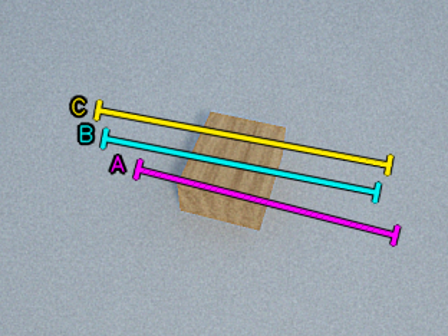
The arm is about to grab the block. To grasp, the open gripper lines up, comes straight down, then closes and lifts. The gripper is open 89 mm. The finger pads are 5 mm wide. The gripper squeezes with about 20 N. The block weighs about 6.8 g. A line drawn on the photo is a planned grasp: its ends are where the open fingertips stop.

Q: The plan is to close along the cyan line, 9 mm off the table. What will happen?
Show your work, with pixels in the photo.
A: Open fingertips: (104, 138) and (376, 192)
Way in: clear.
The fingers overlap it by 5 mm from their tips.
Width at the pads: 25 mm
Once gripped, the pads press on it head-on.
Weight: about 6.8 g
Center of mass: (233, 168), 0 mm horizontally from the middle of where it's gripped
The pads can hold that.
Answer: It's held firmly, and lifts cleanly.
